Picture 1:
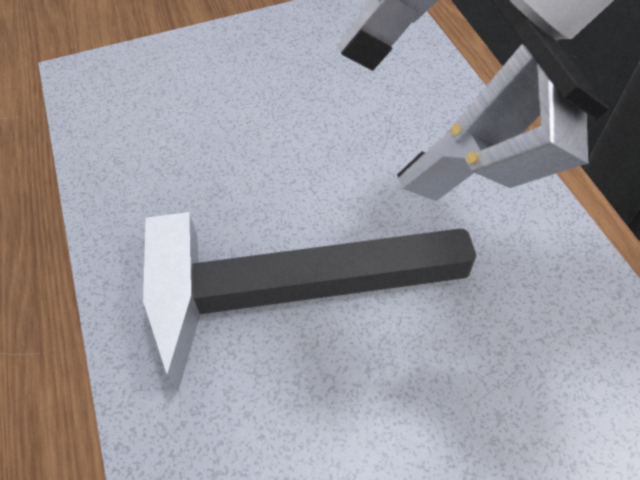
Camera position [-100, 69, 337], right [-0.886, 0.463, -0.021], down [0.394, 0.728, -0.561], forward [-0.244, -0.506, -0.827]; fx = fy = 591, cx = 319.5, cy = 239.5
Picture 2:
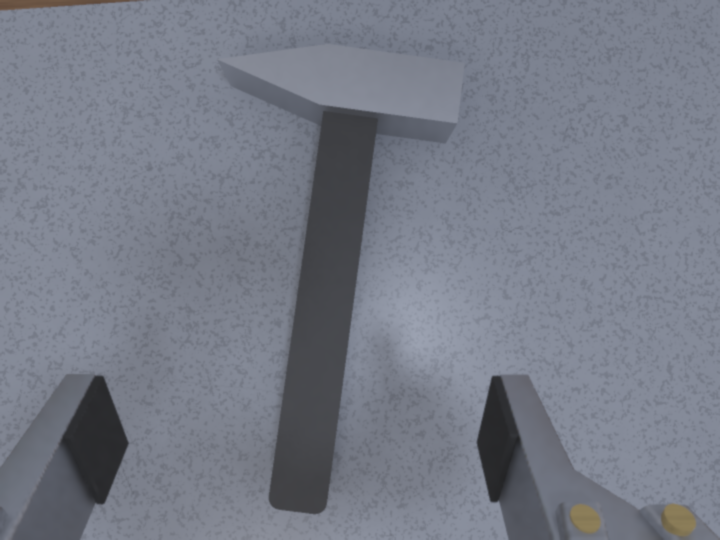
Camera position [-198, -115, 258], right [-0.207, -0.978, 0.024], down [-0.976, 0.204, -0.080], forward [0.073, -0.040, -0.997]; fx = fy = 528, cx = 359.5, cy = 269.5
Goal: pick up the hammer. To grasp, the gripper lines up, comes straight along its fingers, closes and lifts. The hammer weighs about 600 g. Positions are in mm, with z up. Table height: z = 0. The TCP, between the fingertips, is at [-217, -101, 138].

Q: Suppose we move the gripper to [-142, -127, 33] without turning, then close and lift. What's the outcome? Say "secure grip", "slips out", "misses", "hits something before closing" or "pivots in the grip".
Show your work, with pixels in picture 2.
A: Open fingertips: [253, 178] and [440, 180]
Their height above the table: 33 mm
Way in: clear.
Between the pads: nothing. They close 7 mm short of it.
Answer: misses
